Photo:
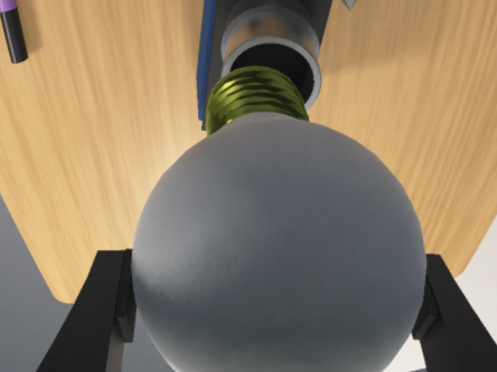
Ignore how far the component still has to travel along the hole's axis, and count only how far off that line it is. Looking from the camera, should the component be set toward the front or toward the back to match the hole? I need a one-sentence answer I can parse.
It should be set toward the back.
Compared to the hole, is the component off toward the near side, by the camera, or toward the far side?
Toward the near side, 3.2 mm.
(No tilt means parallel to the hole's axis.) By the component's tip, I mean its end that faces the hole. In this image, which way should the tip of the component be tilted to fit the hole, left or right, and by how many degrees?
Right, 5.9 degrees
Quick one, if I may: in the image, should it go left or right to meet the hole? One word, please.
right
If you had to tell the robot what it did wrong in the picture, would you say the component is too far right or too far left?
I'd say it's too far left.
